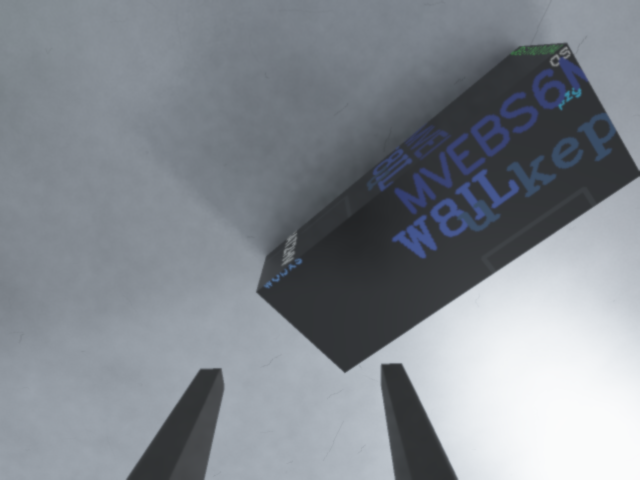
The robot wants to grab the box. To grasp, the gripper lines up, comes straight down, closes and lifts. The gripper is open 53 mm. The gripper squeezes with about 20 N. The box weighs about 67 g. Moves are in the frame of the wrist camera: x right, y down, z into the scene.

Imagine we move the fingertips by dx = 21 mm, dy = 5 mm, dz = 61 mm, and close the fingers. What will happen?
It slips out as the fingers close.

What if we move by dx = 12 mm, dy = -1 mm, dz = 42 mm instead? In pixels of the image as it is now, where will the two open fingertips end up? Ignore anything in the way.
[274, 341] and [394, 338]

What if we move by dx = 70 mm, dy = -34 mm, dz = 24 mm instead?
[414, 270] and [548, 266]

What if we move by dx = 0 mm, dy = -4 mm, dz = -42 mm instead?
[178, 422] and [408, 416]

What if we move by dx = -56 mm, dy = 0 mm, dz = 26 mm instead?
[99, 355] and [230, 351]
